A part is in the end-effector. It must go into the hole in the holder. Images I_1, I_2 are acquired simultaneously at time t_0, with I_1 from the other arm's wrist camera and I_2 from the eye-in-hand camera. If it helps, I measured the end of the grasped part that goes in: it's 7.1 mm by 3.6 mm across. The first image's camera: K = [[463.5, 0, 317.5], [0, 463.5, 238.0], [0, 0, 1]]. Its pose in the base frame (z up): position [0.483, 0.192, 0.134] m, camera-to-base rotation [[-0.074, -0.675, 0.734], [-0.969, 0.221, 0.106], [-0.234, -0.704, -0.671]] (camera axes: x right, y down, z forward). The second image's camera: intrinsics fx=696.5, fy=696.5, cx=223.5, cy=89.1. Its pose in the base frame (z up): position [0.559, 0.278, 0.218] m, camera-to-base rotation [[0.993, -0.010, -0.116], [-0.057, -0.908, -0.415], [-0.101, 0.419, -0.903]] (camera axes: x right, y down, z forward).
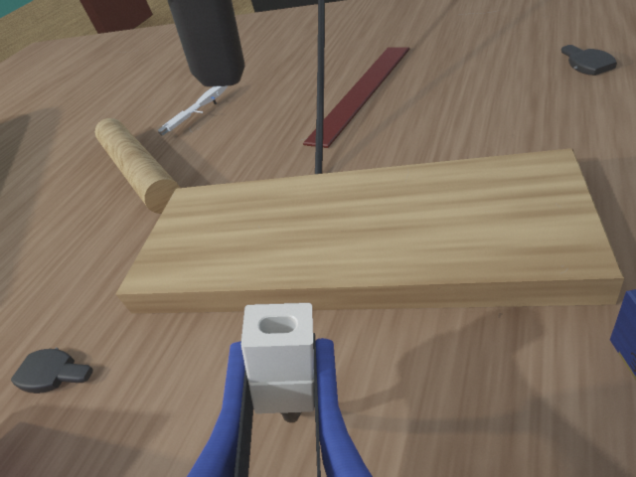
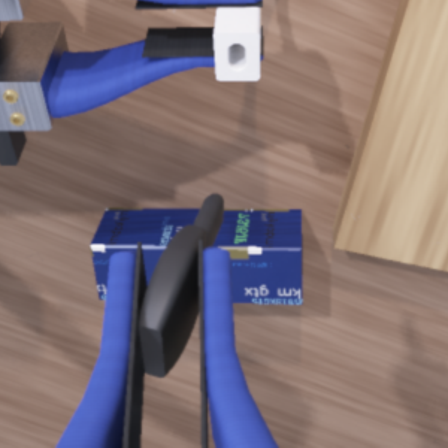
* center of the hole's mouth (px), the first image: x=277, y=324
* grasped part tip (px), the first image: x=221, y=80
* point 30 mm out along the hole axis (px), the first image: x=266, y=209
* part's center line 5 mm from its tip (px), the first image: x=211, y=45
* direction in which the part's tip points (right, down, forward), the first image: [0.06, 0.58, 0.81]
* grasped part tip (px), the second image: x=216, y=203
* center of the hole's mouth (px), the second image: x=237, y=57
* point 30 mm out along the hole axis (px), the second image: x=231, y=138
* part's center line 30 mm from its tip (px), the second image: x=157, y=338
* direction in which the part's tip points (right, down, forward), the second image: [0.29, -0.55, 0.78]
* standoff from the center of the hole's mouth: 0.053 m
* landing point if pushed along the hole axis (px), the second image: x=230, y=43
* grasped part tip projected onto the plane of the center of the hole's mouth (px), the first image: x=258, y=330
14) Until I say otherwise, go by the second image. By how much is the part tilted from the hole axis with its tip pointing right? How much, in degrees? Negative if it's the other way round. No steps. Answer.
14
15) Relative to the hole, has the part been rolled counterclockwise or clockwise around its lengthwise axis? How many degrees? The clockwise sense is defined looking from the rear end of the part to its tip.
clockwise, 2°
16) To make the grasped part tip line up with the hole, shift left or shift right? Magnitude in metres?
right, 0.002 m
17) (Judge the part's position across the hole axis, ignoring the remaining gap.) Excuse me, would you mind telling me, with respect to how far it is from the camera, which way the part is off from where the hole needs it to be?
Too near the camera
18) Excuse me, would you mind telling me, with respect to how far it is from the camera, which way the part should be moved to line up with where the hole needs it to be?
Farther from the camera
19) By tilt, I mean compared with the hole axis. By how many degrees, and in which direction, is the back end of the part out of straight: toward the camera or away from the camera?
2°, toward the camera
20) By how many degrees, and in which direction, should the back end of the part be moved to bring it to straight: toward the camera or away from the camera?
2°, away from the camera
